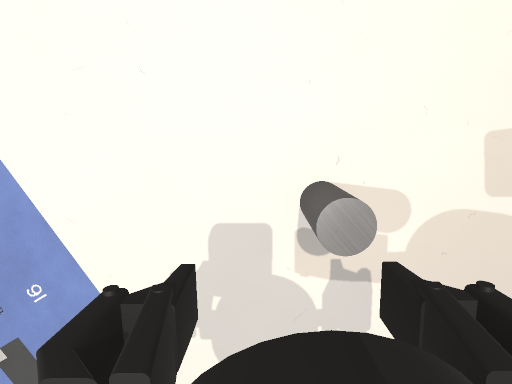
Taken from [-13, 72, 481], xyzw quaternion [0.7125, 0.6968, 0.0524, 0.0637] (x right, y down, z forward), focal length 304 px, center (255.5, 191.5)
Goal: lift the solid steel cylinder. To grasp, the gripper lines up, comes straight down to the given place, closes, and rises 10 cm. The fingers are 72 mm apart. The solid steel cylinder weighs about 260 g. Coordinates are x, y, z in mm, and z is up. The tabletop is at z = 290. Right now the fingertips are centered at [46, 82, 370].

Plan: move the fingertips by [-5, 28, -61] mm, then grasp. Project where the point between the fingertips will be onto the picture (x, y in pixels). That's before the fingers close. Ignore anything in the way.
[326, 231]

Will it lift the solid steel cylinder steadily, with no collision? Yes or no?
Yes
